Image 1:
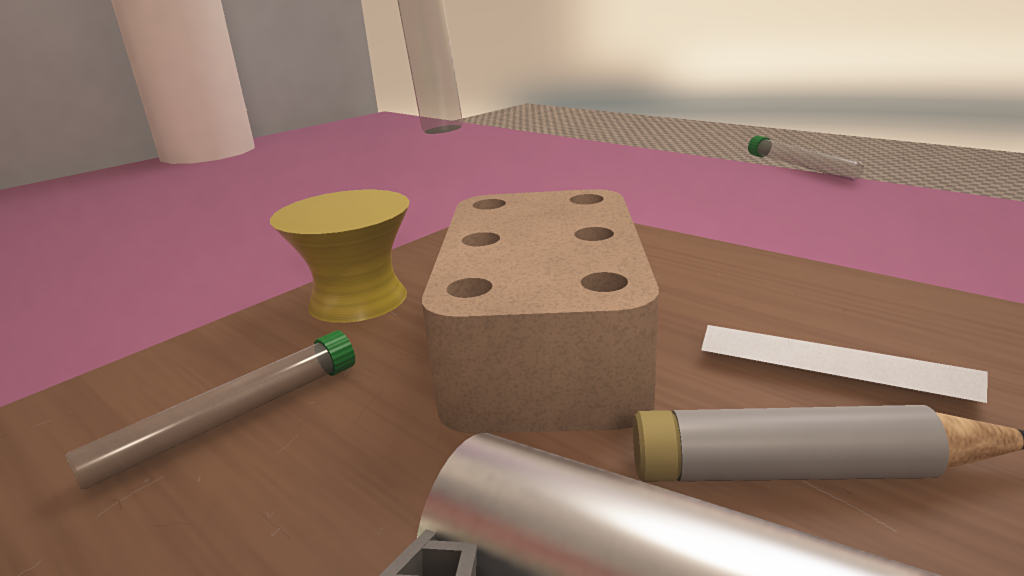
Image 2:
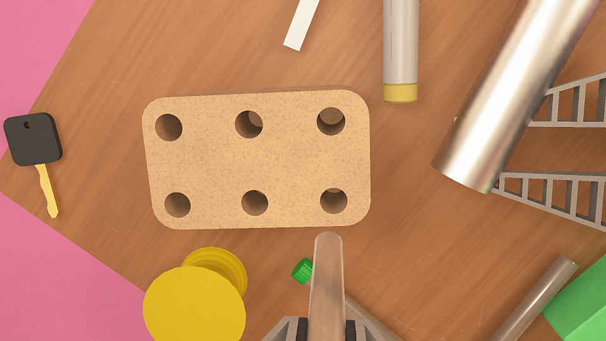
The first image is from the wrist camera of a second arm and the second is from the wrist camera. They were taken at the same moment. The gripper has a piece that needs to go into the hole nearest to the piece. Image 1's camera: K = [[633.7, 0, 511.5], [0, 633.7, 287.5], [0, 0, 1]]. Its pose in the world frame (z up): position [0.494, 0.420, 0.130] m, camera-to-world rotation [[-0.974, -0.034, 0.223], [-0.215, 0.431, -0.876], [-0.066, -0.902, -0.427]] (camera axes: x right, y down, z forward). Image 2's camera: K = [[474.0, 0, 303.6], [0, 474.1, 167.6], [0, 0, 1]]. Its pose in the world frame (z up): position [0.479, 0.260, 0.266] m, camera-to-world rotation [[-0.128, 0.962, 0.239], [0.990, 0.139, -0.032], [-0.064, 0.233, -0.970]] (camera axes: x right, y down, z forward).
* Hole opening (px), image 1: [469, 287]
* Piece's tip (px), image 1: [443, 129]
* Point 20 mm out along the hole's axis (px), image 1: [462, 218]
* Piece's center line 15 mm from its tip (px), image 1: [432, 66]
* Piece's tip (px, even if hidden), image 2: [328, 242]
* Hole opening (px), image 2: [333, 201]
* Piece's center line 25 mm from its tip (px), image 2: [327, 276]
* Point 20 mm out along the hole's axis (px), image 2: [333, 215]
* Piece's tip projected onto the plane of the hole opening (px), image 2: [329, 206]
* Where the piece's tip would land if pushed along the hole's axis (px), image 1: [460, 285]

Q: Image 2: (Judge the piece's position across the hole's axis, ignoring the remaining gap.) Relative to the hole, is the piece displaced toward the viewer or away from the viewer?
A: Away from the viewer

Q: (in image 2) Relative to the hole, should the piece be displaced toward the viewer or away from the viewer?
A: Toward the viewer

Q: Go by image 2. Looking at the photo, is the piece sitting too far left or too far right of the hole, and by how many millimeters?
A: Too far left, 1.7 mm

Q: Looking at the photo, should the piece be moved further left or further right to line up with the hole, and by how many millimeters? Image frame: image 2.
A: Further right, 1.7 mm

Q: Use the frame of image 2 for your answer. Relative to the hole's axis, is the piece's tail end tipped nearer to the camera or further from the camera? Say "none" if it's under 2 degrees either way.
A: Further

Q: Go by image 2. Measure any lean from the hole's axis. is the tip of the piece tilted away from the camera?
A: no
